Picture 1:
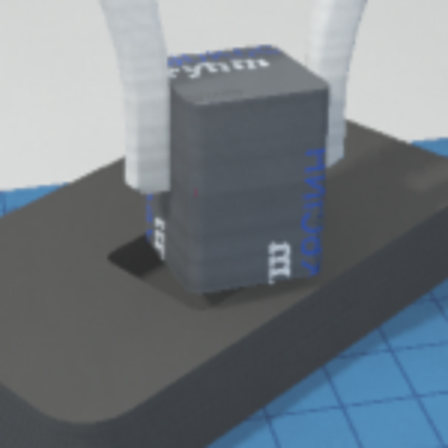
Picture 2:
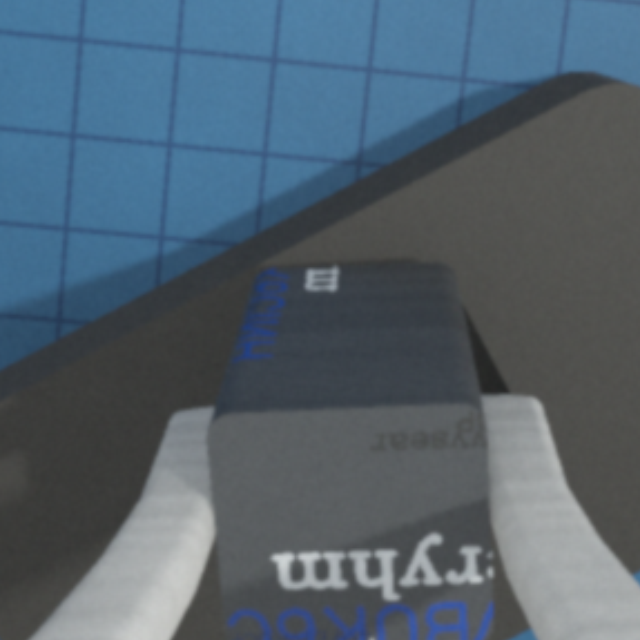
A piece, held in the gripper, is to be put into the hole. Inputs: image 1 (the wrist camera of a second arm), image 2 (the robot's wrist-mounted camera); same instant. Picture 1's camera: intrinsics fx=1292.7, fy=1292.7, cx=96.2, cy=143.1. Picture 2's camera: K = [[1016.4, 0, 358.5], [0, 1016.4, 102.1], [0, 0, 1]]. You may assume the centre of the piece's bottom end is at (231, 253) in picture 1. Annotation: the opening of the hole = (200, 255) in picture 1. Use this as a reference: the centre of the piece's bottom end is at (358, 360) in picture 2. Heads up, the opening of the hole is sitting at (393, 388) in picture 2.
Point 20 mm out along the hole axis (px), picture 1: (197, 167)
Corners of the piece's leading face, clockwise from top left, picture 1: (143, 234), (267, 215), (326, 273), (190, 295)
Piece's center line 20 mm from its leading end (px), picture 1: (233, 158)
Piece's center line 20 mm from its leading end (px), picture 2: (355, 440)
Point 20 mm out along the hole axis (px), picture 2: (406, 455)
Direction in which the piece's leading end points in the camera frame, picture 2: [0.02, -0.22, 0.98]
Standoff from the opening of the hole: 3 mm
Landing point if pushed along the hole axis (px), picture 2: (357, 353)
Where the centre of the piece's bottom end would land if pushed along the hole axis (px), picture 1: (231, 264)
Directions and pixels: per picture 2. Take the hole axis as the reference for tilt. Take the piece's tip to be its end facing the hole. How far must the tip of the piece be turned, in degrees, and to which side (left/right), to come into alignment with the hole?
5 degrees, left
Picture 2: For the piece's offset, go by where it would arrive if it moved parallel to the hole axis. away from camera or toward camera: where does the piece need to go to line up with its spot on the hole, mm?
away from camera, 6 mm
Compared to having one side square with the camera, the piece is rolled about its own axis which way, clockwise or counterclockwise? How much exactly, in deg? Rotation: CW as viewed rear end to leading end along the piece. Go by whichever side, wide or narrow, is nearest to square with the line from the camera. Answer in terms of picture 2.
Counterclockwise, 5°
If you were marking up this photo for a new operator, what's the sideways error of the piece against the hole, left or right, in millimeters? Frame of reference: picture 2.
Left, 4 mm
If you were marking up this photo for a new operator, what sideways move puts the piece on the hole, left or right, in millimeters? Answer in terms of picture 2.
Right, 4 mm
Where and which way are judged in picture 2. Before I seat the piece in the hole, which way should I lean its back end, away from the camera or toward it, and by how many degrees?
Toward the camera, by 5 degrees.
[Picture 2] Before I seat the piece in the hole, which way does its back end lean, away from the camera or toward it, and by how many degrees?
Away from the camera, by 5 degrees.
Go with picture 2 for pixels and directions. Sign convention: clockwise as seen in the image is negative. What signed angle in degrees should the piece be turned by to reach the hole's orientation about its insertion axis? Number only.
25
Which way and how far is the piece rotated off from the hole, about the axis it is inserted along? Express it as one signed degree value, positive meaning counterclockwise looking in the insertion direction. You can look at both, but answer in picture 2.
-25°
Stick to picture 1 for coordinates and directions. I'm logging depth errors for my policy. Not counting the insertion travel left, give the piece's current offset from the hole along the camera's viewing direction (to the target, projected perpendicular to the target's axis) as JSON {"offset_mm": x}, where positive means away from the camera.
{"offset_mm": -3}
